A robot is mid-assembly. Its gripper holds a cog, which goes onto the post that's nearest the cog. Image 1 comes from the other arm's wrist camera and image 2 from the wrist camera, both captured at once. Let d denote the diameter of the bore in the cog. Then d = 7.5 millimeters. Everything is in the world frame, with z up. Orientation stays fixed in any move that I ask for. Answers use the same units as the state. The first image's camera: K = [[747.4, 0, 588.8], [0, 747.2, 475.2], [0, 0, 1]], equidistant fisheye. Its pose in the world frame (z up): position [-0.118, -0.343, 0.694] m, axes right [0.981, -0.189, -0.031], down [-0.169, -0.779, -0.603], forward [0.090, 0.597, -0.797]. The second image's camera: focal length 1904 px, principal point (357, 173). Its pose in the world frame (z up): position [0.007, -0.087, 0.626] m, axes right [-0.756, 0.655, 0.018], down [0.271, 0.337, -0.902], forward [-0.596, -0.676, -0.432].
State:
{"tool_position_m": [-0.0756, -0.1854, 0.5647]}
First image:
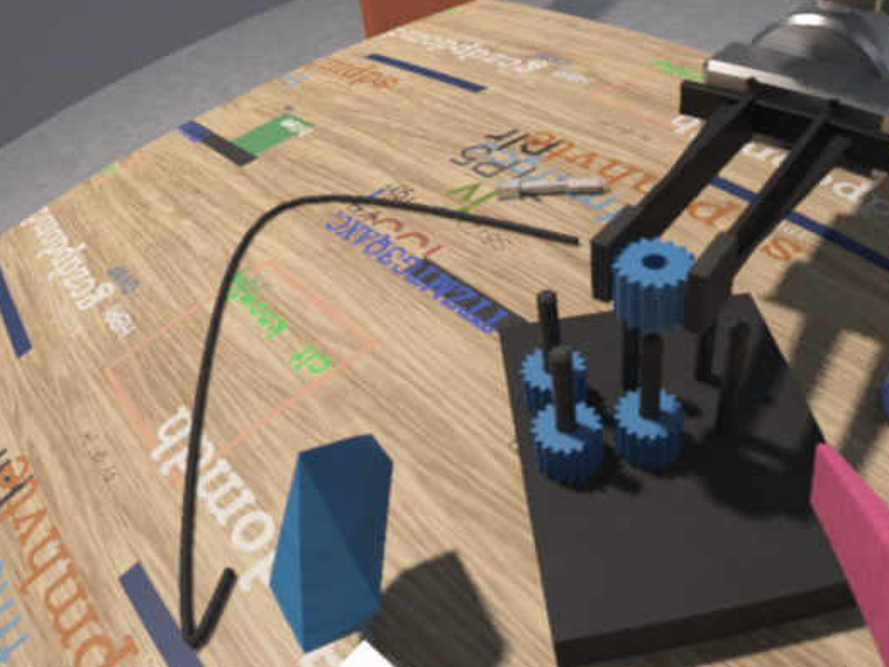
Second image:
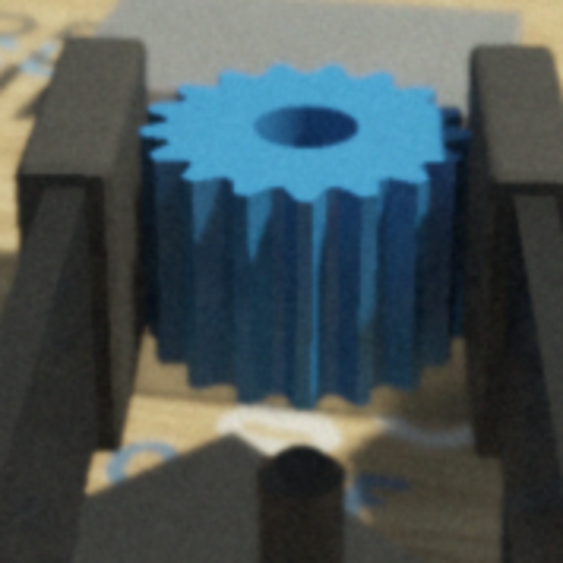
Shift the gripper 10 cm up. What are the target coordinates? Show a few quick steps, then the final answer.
Now at [-0.0756, -0.1854, 0.5647]
Move by [0.0000, 0.0000, 0.1000]
x: -0.0756 + 0.0000 = -0.0756
y: -0.1854 + 0.0000 = -0.1854
z: 0.5647 + 0.1000 = 0.6647
Answer: [-0.0756, -0.1854, 0.6647]
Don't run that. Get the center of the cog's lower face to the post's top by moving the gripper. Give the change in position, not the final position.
[0.0001, -0.0002, -0.0118]
